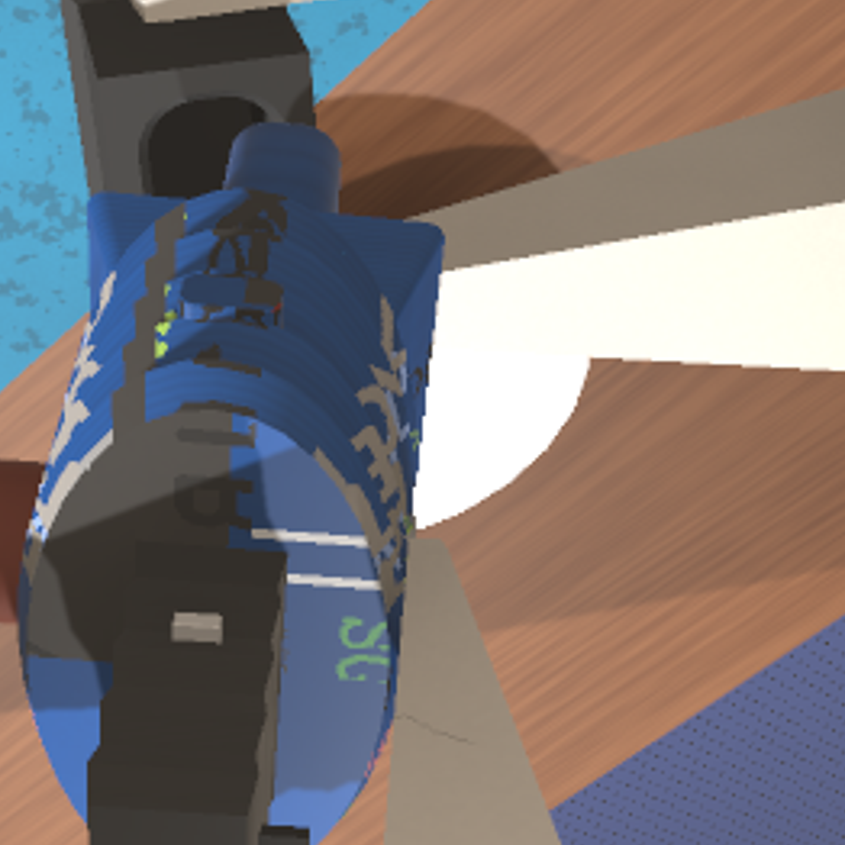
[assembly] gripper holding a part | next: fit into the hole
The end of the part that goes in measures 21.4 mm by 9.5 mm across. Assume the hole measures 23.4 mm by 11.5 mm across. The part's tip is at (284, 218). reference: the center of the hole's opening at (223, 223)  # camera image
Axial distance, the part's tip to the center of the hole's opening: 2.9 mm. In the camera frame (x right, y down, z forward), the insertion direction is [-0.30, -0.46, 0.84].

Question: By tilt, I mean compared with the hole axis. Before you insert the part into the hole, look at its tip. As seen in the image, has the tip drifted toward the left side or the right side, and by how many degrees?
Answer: The right side, 18 degrees

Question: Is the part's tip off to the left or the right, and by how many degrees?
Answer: The right, 18°

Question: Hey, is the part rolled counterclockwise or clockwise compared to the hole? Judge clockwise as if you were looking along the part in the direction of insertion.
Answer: Clockwise

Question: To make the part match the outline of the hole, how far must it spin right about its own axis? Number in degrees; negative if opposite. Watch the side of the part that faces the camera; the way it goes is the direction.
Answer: -7

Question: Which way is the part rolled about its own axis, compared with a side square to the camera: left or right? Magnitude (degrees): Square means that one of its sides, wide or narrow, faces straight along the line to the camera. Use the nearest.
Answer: Left, 5 deg

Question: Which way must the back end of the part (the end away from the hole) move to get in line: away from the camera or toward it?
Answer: Toward it

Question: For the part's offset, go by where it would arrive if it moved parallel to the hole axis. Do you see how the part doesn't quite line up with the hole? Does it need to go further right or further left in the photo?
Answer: It needs to go further left.

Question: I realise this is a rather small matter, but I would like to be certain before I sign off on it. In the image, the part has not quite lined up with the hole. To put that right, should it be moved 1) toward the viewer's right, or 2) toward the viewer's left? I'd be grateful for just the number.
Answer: 2

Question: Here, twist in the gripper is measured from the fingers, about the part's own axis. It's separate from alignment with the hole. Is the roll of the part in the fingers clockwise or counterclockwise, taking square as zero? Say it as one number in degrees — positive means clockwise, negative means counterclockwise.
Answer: 7
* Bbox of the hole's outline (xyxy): [149, 100, 293, 339]
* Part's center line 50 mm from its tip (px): (214, 640)
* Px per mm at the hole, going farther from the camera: 10.1
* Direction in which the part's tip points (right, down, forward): [-0.02, -0.63, 0.78]
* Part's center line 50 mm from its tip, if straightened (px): (413, 523)
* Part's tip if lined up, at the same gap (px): (228, 236)
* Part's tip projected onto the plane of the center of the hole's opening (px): (278, 205)
